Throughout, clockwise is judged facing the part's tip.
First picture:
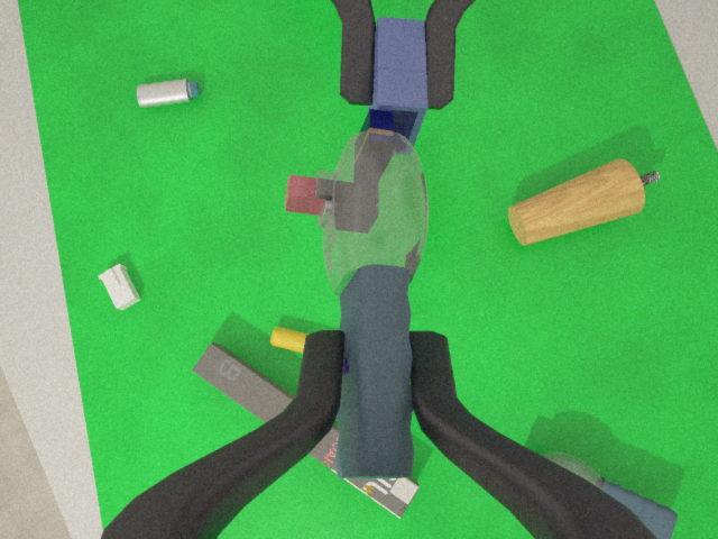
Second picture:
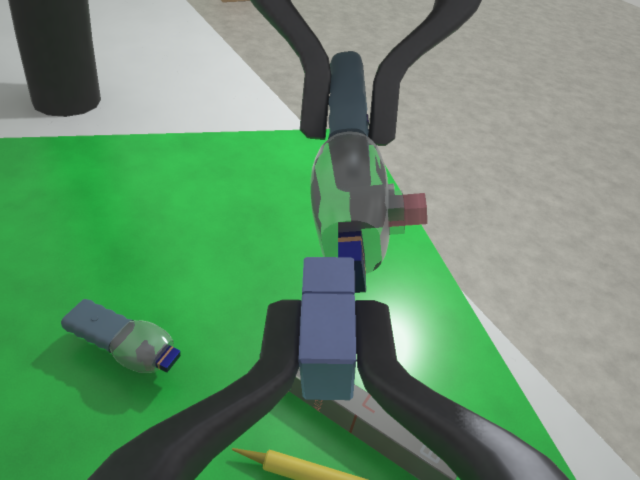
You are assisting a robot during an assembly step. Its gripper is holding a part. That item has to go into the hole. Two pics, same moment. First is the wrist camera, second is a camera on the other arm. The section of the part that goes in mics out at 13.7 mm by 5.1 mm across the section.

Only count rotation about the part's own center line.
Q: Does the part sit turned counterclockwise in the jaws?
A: Yes
